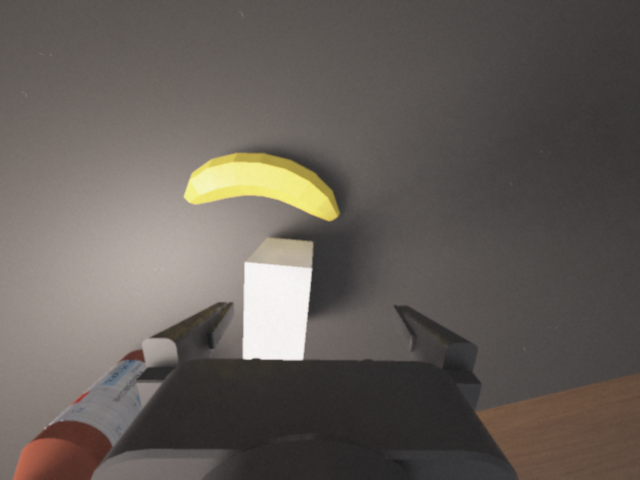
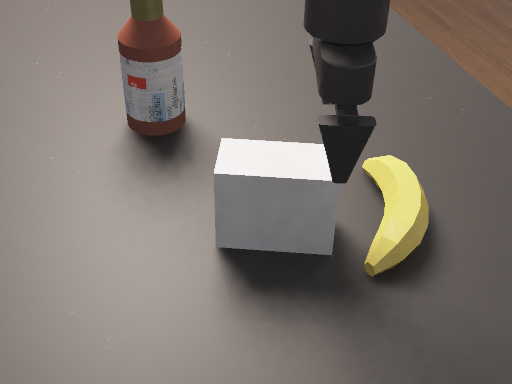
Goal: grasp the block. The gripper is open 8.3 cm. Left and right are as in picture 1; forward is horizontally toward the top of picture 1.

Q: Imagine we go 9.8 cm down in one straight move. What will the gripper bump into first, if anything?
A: The block
